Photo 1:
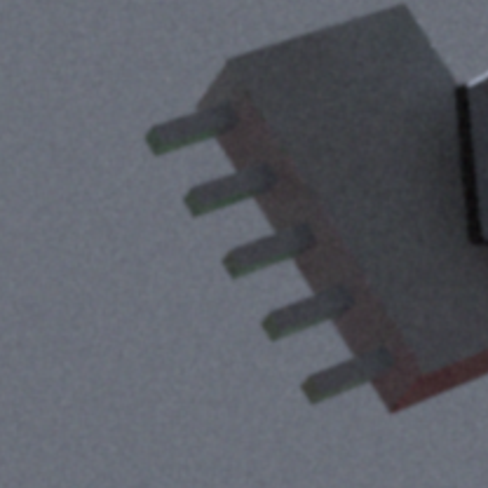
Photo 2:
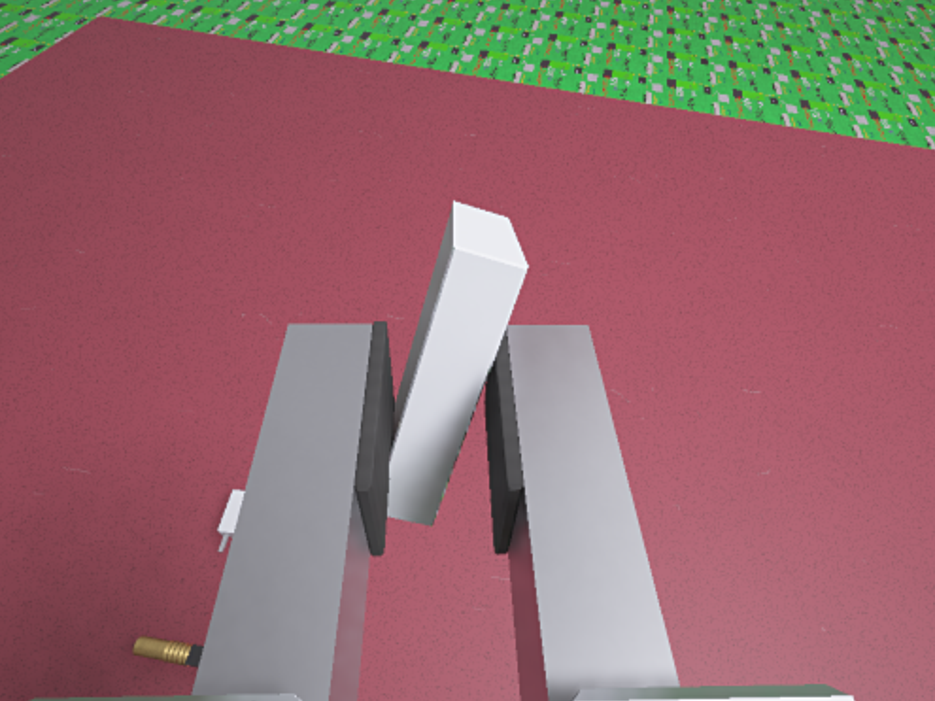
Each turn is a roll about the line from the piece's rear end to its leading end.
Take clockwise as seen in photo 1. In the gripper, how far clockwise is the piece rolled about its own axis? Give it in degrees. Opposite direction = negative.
-16
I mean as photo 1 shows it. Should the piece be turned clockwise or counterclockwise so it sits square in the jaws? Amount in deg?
clockwise, 16°
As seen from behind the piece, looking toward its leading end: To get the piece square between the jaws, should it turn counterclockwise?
yes
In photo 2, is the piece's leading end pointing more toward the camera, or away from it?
away
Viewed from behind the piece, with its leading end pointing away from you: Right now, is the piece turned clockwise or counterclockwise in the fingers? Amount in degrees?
clockwise, 16°
